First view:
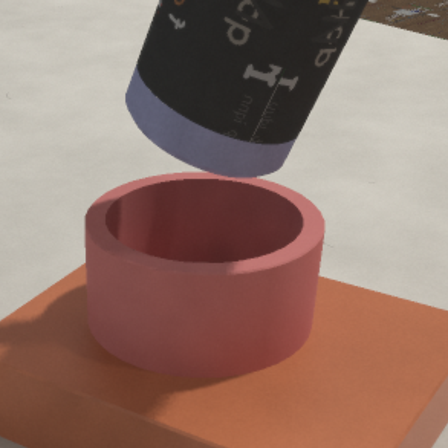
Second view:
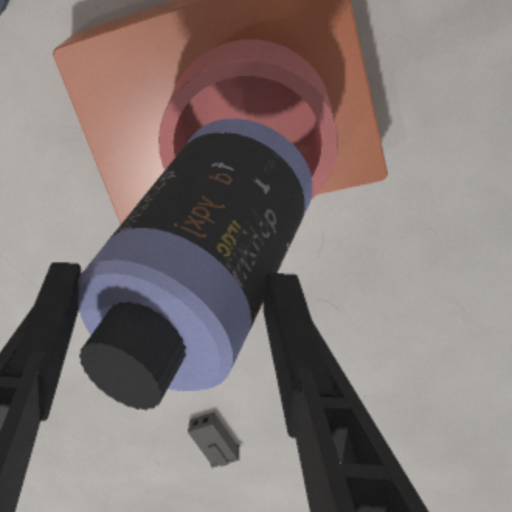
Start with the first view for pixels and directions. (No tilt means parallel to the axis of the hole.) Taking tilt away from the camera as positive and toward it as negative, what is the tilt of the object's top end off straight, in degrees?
-6°
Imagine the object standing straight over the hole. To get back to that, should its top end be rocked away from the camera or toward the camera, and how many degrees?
Away from the camera, 6 degrees.
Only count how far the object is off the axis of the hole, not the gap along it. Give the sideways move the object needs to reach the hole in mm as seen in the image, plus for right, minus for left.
+1.0 mm
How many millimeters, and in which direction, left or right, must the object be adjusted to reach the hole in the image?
1.0 mm, right
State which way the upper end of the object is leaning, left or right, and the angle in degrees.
Right, 20 degrees
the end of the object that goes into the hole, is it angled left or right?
left
